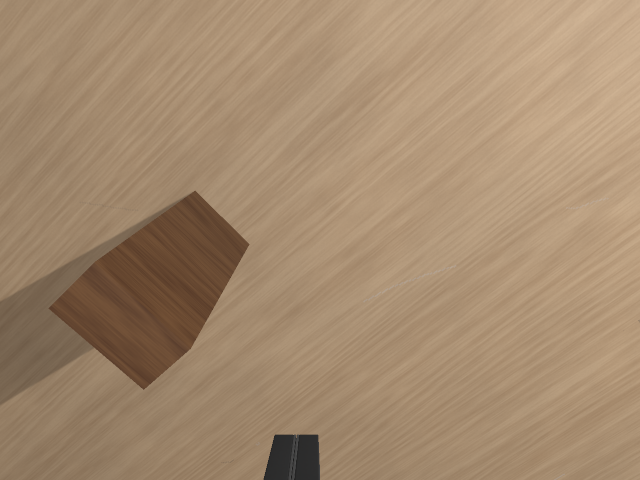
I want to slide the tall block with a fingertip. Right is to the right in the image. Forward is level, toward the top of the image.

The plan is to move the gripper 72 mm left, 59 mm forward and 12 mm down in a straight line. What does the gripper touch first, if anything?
The tall block
